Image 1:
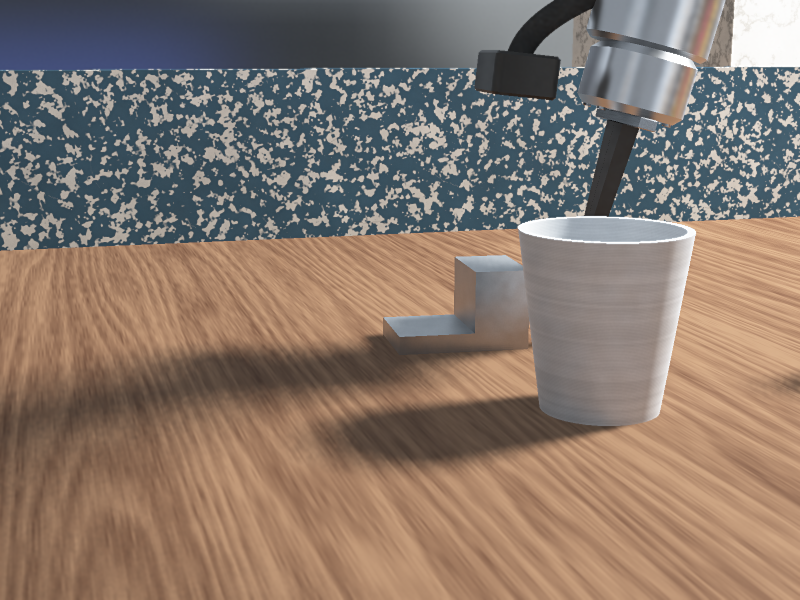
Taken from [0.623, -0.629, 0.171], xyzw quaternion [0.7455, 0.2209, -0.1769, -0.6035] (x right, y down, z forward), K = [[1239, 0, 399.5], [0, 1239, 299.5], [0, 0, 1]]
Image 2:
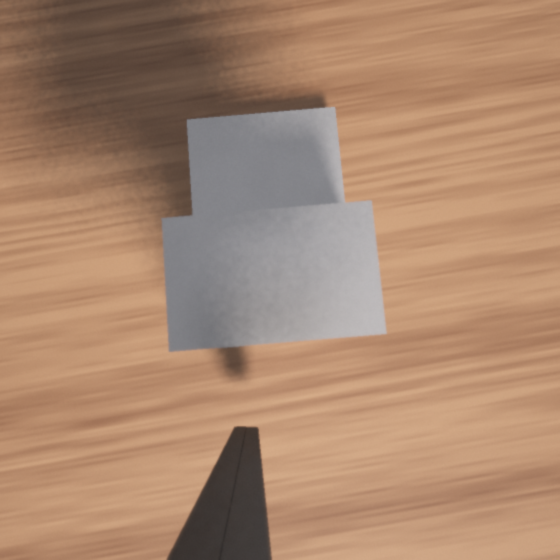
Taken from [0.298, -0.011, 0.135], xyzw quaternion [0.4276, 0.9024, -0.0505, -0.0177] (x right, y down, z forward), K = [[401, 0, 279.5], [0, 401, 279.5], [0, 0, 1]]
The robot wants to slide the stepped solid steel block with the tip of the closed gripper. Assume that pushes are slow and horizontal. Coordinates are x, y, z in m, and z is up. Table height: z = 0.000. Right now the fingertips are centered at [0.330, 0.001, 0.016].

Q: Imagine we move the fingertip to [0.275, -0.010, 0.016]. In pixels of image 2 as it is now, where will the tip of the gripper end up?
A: [336, 266]

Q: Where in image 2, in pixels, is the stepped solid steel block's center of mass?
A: [272, 256]

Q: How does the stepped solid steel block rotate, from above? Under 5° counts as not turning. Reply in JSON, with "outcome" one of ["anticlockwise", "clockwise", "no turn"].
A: {"outcome": "anticlockwise"}

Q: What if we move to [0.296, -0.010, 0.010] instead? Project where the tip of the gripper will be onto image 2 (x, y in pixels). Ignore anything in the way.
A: [291, 318]
